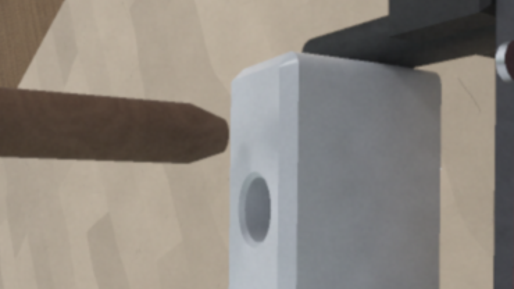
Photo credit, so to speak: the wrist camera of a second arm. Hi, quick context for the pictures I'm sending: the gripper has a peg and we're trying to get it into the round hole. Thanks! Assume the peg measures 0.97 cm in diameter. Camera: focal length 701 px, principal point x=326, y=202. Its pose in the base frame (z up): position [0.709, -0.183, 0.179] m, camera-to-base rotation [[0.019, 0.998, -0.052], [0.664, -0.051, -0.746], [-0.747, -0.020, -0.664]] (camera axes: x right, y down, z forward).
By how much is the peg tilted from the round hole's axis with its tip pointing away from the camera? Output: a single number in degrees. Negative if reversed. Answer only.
1

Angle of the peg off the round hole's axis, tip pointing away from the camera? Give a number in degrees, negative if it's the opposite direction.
1

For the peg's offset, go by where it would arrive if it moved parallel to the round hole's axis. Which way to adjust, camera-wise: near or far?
Near.

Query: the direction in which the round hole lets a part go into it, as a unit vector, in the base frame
[0.00, 0.18, -0.98]

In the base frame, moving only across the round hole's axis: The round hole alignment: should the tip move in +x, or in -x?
+x

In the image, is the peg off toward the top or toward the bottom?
Top

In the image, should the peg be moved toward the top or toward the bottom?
Bottom

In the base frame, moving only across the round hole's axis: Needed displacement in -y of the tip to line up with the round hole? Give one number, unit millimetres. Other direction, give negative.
-2.5
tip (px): x=221, y=135
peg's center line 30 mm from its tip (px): x=23, y=123
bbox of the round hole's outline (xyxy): [240, 176, 268, 242]
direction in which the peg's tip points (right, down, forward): [0.84, 0.01, 0.53]
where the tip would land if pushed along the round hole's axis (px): x=246, y=137
